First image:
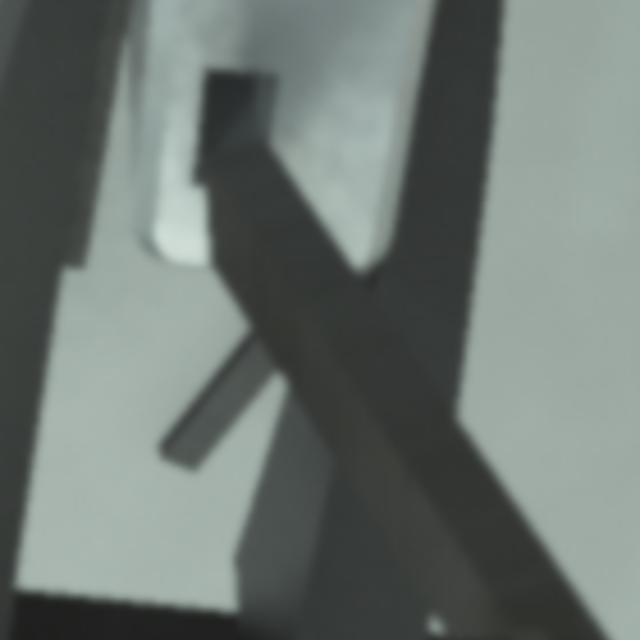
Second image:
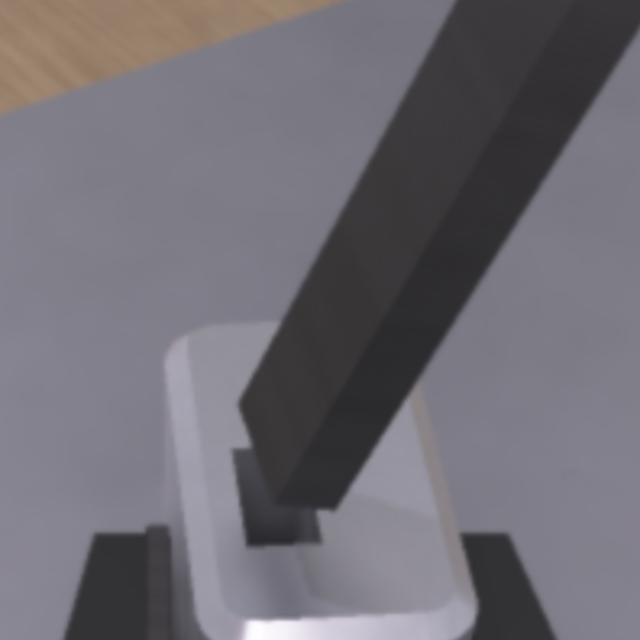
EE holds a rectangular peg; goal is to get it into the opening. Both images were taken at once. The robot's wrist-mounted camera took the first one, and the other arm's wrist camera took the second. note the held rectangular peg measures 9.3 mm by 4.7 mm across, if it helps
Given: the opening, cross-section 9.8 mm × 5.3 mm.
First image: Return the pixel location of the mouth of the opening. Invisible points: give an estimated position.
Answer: (234, 130)
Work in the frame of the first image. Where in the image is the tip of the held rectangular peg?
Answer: (236, 199)
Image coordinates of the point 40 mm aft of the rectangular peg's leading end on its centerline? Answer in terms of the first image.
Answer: (494, 591)
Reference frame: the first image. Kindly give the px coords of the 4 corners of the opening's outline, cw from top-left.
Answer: (203, 67), (279, 73), (264, 191), (190, 186)
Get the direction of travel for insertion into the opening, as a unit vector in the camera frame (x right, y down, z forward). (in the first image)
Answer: [-0.09, -0.73, 0.68]
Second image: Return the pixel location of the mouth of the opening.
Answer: (275, 494)
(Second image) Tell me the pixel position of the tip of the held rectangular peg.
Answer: (284, 458)
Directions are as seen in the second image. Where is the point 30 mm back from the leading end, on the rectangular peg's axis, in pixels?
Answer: (502, 85)
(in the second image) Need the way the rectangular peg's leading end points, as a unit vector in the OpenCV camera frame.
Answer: [-0.36, 0.62, 0.70]
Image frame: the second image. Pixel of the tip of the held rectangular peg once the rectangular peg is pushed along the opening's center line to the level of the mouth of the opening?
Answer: (280, 515)
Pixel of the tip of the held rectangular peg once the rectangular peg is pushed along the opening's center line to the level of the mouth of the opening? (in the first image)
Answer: (232, 154)
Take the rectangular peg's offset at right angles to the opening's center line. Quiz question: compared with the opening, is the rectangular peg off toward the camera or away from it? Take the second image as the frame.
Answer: Toward it
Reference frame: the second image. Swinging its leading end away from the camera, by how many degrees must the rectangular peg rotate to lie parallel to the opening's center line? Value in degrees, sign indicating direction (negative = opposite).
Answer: 2.8
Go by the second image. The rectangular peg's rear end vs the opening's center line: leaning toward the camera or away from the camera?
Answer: away
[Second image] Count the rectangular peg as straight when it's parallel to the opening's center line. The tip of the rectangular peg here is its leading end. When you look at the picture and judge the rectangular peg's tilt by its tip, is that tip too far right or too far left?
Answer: The tip is too far left.
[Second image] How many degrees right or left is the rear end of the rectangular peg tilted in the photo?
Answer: 20.6° right.
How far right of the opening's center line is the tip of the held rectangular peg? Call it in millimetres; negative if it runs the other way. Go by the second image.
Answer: 0.4
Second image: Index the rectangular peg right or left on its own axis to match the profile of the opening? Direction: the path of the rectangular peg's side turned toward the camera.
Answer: left
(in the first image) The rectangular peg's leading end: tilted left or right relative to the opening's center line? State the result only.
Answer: left
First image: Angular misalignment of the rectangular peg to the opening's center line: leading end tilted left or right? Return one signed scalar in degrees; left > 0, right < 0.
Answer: 20.3
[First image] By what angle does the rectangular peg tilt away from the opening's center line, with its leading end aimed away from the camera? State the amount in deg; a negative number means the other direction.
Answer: -4.6
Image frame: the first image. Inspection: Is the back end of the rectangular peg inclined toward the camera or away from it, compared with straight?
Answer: The back end is inclined 4.6° away from the camera.
